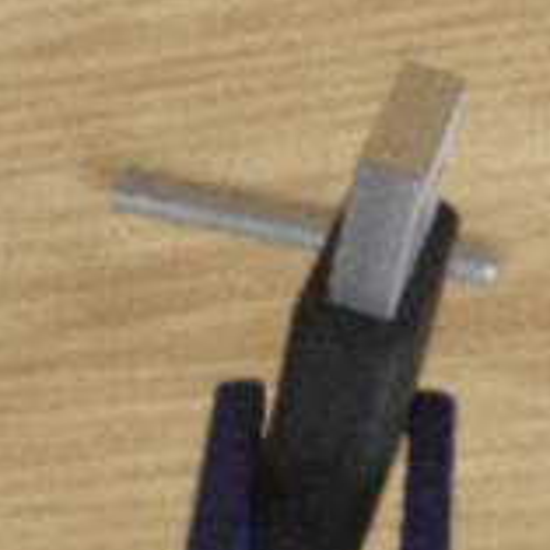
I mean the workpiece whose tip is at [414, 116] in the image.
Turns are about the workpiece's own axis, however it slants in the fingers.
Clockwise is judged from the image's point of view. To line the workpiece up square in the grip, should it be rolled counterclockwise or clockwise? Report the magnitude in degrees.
Counterclockwise, 11.7°
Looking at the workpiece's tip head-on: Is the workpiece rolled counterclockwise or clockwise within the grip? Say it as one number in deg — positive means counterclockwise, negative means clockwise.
-11.7
